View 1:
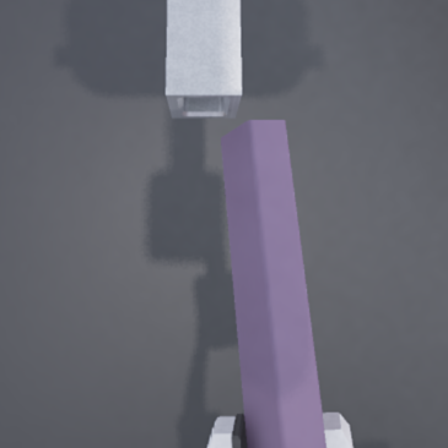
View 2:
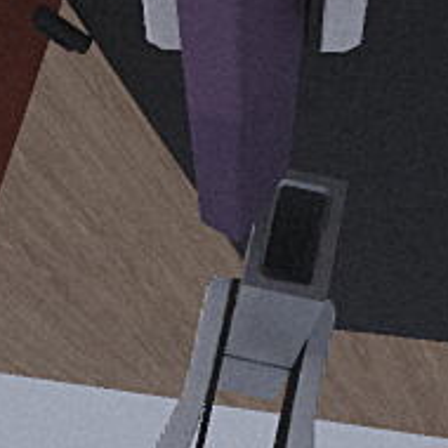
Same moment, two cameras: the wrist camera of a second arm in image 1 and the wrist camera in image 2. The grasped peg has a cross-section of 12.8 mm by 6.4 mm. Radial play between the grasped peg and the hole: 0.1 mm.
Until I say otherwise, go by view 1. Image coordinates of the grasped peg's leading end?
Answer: (251, 129)

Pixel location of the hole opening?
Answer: (203, 107)

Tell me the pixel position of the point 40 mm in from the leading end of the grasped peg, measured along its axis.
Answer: (281, 416)

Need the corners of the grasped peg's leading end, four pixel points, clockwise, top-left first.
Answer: (219, 138), (248, 119), (287, 120), (253, 138)

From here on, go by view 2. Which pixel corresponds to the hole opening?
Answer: (296, 232)

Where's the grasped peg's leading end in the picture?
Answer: (245, 191)

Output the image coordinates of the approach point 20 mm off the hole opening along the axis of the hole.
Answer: (319, 169)

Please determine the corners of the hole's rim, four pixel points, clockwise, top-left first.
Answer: (280, 181), (330, 192), (312, 284), (261, 272)

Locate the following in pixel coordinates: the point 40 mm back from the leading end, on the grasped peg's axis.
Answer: (245, 39)

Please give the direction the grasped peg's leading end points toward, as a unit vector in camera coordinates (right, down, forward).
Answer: [0.01, 0.28, 0.96]

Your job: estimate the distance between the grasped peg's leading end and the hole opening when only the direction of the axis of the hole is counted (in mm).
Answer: 3.1 mm

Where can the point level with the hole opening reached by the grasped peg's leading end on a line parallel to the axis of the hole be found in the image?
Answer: (243, 201)

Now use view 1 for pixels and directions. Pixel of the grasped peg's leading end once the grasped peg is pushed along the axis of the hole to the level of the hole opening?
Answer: (250, 110)

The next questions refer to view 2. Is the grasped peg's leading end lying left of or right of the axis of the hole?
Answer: left

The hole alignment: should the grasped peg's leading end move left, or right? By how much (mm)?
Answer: right, 7.8 mm

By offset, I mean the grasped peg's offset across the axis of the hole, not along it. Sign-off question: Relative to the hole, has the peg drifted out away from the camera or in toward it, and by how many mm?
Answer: Out away from the camera, 2.1 mm

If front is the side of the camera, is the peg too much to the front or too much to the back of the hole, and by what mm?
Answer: Too much to the back, 2.1 mm.

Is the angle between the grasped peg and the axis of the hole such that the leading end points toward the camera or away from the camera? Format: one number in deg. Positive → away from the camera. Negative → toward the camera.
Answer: 3.4

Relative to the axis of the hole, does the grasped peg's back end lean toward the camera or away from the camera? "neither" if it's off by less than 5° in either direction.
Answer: neither

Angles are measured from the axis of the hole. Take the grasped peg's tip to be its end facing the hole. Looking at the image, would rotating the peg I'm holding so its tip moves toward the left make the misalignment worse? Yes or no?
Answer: No

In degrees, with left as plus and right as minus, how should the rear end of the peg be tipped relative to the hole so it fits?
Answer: -4.1°

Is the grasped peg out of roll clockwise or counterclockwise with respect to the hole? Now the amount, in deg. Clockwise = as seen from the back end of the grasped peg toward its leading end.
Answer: clockwise, 19.0°

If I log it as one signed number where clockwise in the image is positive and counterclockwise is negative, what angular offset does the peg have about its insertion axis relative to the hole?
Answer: 19.0°

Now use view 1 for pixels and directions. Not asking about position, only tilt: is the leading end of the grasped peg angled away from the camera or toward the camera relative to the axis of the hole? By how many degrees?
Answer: away, 2.9°

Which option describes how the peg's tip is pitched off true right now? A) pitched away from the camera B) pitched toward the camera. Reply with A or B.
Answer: A
